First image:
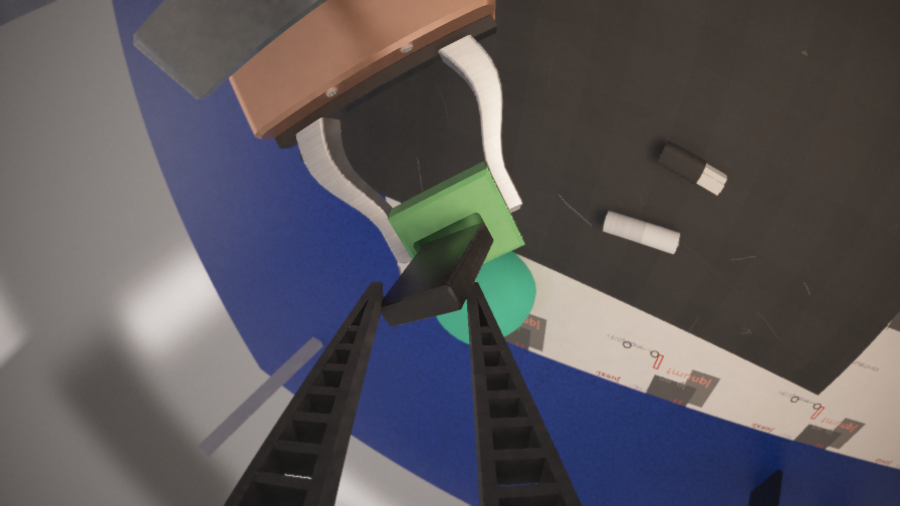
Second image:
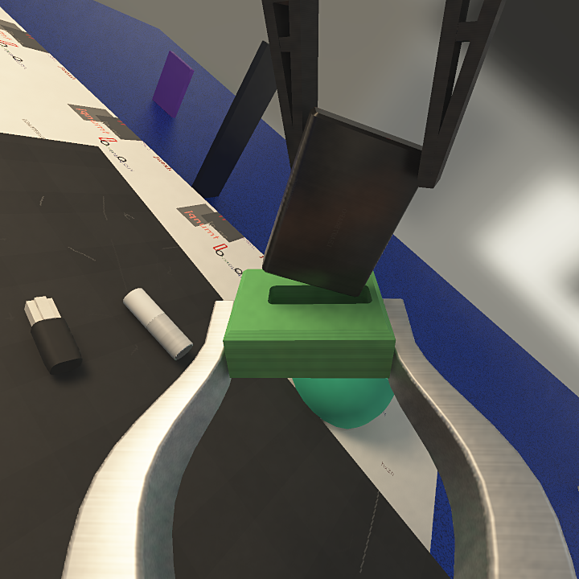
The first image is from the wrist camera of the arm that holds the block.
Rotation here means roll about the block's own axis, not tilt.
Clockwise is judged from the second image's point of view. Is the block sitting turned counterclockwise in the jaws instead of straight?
yes
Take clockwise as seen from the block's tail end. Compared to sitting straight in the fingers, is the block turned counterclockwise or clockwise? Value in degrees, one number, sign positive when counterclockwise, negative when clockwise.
31
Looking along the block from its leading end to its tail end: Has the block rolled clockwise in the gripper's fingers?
yes
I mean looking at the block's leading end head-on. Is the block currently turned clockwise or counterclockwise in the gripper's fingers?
clockwise
